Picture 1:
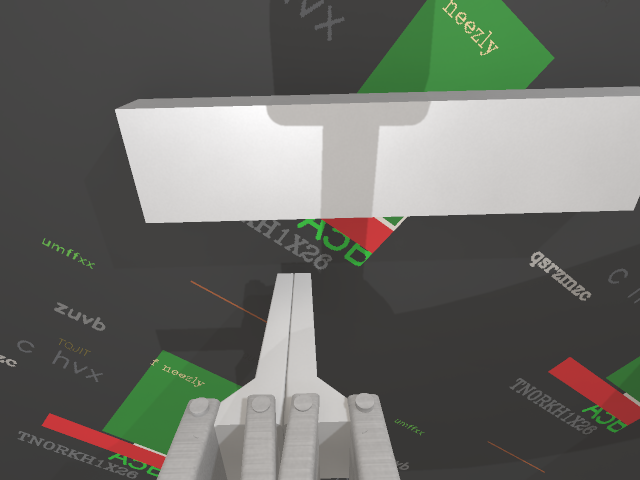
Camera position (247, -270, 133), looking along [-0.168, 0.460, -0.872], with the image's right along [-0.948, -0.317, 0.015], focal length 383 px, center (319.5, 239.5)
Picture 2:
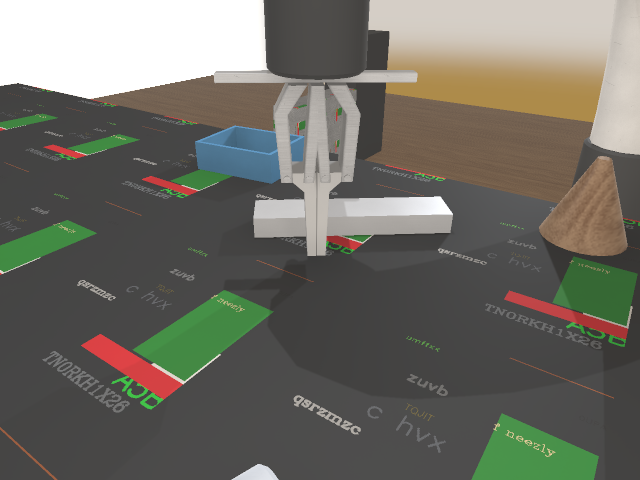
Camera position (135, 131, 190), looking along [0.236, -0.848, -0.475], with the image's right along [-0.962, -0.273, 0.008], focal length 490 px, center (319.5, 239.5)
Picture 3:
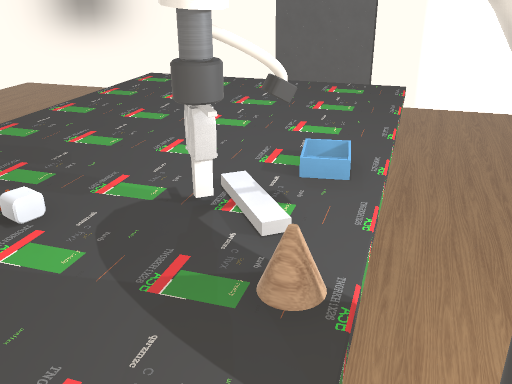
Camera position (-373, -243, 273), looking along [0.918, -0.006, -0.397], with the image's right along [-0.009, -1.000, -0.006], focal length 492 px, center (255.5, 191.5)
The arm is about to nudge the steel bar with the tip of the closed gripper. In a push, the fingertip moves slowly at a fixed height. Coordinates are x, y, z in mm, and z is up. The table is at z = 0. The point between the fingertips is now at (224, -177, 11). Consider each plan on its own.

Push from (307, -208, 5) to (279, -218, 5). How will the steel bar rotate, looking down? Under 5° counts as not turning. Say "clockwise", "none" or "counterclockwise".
none

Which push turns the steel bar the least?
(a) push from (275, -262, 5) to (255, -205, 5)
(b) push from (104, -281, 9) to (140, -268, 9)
(b)

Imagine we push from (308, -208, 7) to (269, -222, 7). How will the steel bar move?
It slides along with almost no turn.

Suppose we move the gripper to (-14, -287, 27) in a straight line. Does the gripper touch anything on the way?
Yes

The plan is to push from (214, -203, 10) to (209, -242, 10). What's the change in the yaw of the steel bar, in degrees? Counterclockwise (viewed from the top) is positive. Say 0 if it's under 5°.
0

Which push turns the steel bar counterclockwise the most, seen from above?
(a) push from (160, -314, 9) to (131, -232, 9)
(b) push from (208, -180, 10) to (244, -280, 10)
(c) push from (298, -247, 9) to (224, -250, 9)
(c)

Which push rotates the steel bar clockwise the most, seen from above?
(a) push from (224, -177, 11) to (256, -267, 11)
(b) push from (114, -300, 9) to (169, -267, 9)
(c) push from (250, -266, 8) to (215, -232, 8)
(a)

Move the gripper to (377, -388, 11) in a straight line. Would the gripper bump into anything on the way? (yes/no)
yes

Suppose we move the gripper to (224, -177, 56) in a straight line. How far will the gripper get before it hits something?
All the way
